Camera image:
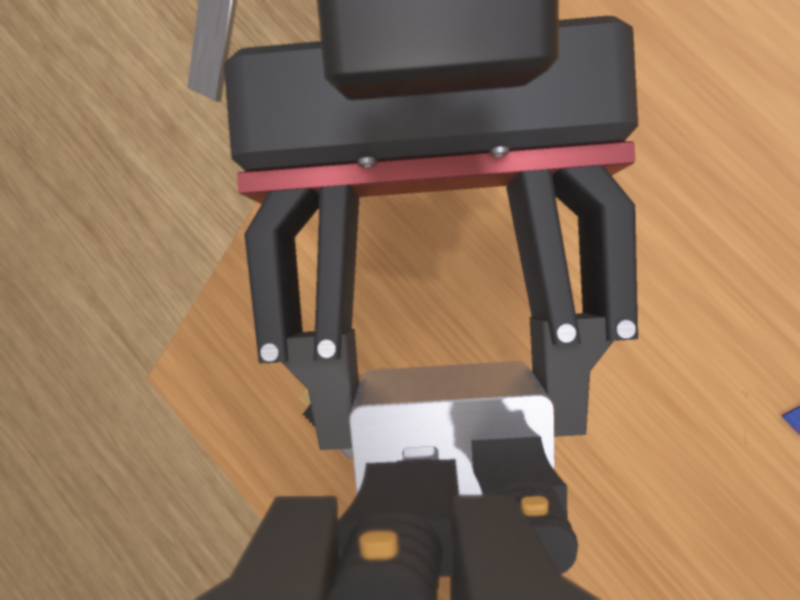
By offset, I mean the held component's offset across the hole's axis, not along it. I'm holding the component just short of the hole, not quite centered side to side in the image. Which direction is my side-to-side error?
Leftward.

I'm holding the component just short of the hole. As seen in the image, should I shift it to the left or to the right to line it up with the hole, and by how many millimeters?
To the right, 1.2 mm

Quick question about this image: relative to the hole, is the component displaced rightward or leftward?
It's displaced leftward.

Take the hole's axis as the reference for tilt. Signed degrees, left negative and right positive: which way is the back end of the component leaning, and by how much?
-6°

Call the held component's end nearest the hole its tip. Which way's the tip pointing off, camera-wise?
Away from the camera.

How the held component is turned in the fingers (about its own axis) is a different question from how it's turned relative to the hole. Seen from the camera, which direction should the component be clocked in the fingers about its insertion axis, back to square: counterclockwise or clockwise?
clockwise

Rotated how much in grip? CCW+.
+6°

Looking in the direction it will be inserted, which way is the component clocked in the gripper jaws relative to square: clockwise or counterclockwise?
Counterclockwise

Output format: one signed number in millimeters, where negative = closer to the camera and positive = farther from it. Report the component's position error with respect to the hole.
-11.1

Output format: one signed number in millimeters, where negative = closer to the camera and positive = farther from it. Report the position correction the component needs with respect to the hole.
11.1

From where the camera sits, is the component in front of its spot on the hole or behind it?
in front
